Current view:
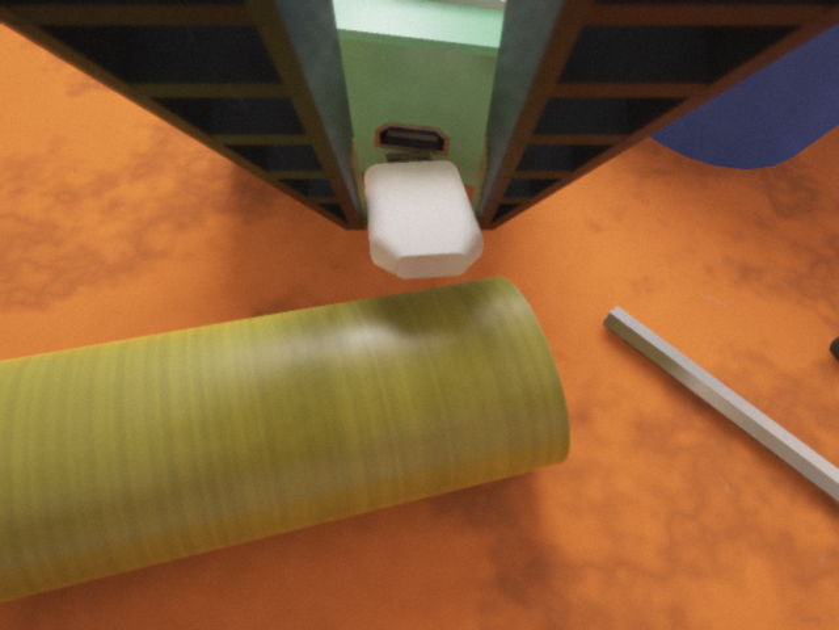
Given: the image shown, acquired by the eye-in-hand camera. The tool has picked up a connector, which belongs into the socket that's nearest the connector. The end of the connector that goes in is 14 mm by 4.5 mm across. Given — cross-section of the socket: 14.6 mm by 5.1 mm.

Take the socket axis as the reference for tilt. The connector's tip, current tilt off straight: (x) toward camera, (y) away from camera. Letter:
y

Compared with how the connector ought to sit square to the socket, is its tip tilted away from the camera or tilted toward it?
Away from the camera

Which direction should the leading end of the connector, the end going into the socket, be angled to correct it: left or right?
right

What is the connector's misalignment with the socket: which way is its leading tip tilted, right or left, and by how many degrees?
Left, 8 degrees

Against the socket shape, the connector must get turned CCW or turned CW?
CW

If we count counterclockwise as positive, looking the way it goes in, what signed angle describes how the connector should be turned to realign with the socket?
-5°

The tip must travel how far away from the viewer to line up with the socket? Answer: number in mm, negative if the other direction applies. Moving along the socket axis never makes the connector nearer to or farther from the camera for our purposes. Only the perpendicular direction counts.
-5

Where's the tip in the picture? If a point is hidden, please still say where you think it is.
(407, 161)

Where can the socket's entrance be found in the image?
(412, 138)

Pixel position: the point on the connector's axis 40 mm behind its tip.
(427, 248)

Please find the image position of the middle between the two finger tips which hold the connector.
(419, 217)

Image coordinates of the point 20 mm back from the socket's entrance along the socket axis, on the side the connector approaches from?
(403, 198)

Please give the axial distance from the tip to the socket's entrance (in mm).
3 mm

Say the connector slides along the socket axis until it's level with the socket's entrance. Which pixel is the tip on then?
(408, 154)

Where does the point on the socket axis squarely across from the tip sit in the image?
(411, 145)
